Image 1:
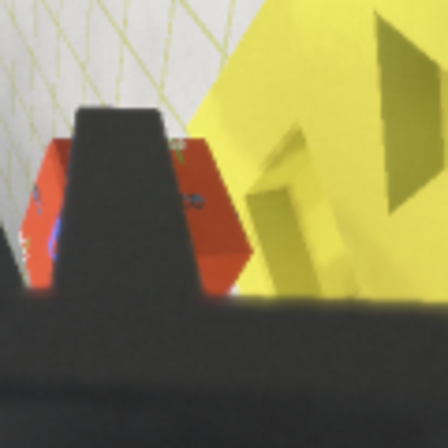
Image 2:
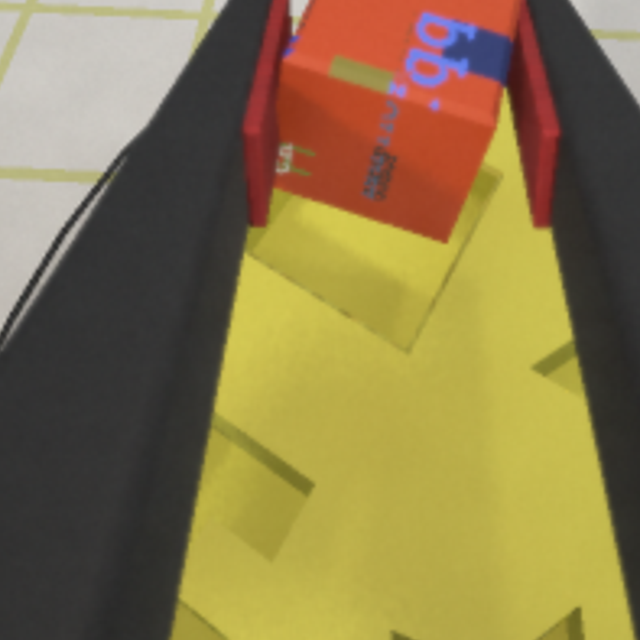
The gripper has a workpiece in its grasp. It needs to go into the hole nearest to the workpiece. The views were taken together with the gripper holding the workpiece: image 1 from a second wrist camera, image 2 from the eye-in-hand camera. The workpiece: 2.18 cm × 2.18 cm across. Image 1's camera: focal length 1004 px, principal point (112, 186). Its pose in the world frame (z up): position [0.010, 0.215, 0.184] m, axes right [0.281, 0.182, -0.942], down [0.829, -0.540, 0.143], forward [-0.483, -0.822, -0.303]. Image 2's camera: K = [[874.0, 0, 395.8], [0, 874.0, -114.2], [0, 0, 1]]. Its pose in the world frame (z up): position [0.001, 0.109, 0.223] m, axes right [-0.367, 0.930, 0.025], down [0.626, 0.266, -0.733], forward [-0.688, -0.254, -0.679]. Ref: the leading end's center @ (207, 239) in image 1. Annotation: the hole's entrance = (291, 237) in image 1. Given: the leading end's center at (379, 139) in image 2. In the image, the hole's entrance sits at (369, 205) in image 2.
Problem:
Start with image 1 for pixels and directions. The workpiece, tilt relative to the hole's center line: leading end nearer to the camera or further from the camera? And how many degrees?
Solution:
Further, 5°
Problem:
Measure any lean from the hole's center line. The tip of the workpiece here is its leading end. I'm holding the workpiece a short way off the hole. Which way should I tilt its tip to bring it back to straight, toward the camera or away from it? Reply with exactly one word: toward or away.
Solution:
toward
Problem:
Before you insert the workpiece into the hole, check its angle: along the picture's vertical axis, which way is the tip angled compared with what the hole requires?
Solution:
Down
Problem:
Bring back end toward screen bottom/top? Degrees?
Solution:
Toward screen bottom, 7°
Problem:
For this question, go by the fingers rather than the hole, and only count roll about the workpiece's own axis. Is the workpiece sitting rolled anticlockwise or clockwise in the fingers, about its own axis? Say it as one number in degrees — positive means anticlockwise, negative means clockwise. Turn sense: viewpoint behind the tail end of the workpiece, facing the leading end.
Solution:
-14
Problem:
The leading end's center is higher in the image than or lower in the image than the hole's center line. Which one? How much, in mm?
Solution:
Higher, 1.9 mm
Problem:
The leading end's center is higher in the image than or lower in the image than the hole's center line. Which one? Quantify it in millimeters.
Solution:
Higher, 1.9 mm
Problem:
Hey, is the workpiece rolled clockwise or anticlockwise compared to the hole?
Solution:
Anticlockwise
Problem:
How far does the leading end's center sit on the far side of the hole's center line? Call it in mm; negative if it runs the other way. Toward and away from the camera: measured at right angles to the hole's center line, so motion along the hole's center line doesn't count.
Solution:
0.6
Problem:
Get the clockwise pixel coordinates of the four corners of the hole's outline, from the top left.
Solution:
(297, 125), (356, 288), (286, 339), (239, 195)
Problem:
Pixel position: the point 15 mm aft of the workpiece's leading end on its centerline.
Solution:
(115, 243)
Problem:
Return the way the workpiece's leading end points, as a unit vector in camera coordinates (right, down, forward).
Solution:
[0.93, -0.02, 0.37]
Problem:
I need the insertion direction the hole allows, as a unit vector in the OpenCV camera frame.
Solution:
[0.94, -0.14, 0.30]
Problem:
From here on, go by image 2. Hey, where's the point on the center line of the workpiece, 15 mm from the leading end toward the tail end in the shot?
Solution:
(398, 67)
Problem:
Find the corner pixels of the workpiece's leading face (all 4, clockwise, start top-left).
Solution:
(326, 54), (471, 99), (440, 238), (275, 185)
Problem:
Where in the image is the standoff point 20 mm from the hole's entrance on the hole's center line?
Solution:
(370, 124)
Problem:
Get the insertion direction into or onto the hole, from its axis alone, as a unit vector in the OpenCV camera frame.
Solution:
[-0.02, 0.73, 0.68]
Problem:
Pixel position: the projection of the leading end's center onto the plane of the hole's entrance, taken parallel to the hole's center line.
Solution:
(378, 193)
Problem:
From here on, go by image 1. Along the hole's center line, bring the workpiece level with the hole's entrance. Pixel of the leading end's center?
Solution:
(288, 225)
